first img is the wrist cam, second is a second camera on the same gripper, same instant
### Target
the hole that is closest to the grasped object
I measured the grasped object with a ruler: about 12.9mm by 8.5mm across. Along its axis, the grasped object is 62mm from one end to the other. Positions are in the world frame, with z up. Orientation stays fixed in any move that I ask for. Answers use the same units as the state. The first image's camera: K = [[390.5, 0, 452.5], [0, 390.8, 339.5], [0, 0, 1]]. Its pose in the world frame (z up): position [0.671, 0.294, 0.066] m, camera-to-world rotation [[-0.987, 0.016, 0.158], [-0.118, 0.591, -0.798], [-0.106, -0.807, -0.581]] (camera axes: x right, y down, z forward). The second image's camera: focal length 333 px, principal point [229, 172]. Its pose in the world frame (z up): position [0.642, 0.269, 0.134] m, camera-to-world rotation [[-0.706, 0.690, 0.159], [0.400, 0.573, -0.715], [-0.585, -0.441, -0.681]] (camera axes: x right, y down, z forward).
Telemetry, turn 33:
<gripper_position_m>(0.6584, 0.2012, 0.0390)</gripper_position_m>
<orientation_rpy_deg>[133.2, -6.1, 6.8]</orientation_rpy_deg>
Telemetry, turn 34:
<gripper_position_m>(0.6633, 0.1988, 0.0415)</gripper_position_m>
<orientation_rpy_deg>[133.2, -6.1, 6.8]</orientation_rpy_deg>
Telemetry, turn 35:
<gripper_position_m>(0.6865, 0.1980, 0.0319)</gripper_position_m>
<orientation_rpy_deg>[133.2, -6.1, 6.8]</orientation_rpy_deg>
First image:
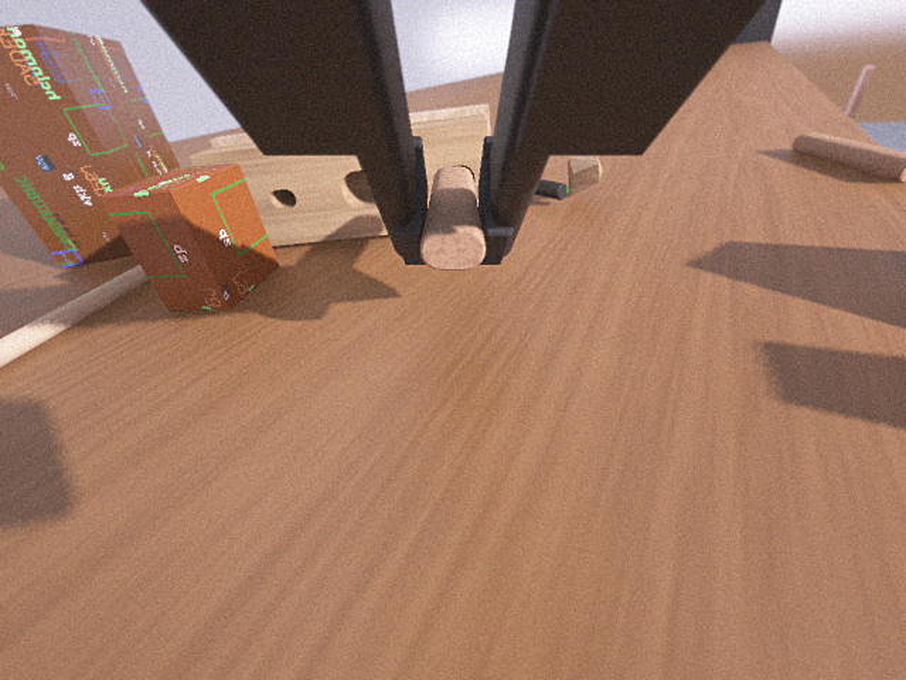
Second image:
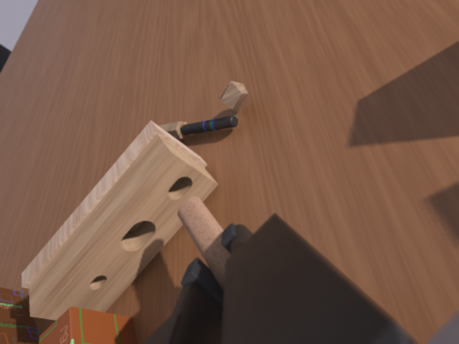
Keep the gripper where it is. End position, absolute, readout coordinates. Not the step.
(0.6865, 0.1980, 0.0319)
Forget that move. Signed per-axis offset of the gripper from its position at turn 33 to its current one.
(0.0281, -0.0032, -0.0071)
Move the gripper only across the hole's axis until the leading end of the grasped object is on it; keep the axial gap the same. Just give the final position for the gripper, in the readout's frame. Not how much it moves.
(0.6865, 0.1980, 0.0269)
